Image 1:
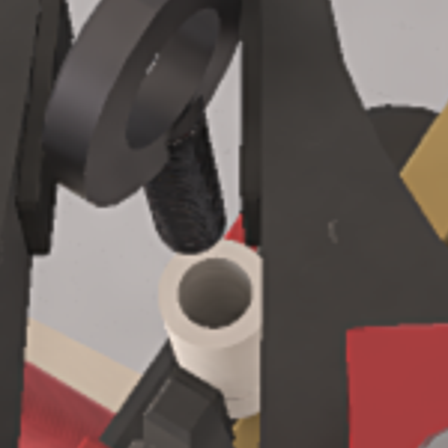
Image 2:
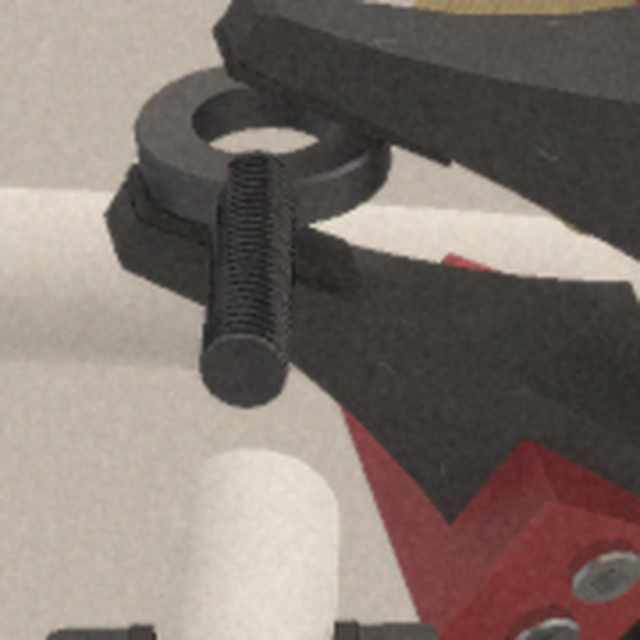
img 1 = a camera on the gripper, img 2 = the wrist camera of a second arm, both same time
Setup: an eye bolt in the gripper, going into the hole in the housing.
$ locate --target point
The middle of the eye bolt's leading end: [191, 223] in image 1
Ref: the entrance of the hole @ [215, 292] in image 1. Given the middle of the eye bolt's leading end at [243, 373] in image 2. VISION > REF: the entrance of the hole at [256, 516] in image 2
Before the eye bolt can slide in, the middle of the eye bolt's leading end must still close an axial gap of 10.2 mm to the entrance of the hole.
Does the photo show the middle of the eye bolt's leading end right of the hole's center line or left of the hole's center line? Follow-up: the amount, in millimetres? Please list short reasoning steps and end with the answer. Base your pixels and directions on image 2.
Leading end at [243, 373], hole at [256, 516]
Gap along the axis ≈ 10.2 mm
Pushed straight in, it lands at [233, 489]
Its miss has a component of 26.0 px left
Scale that way ≈ 19.55 px/mm
Offset = 26.0 / 19.55 = 1.3 mm
So: Left, 1.3 mm
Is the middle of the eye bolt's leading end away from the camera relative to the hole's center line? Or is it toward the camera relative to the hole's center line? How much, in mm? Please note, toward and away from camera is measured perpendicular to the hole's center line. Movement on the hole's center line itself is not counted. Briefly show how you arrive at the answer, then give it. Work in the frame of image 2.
Image 2: leading end at [243, 373], hole at [256, 516]
Image 1: leading end at [191, 223], hole at [215, 292]
Let g be the gap along the axis, d the offset away from image 2's camera, and s the offset to the right in image 2
s ≈ -1.3 mm
In image 2 it looks 7.7 mm out along the axis: 0.63 g - 0.78 d - 0.01 s = 7.7
In image 1 it looks -0.4 mm across the axis (right is positive): 0.79 d - 0.62 s = -0.4
Solving: g = 10.3 mm, d = -1.5 mm
So: Toward, 1.5 mm
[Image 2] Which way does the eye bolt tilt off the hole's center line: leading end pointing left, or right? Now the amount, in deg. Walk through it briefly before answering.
Leading end at [243, 373]
30 mm back along its center line: [267, 106]
If it were straight, that would be at [267, 106]
The difference has a component of 0.0 px left
At about 15.5 px/mm, that's 0.0 / 15.5 = 0.0 mm
Its back end leans asin(0.0 / 30) = 0° that way
So: 0°
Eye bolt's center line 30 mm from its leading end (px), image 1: [141, 29]
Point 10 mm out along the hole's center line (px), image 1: [204, 249]
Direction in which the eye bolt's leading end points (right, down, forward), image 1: [-0.01, 0.40, 0.92]
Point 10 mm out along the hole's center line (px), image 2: [265, 402]
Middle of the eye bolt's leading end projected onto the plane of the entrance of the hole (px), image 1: [203, 269]
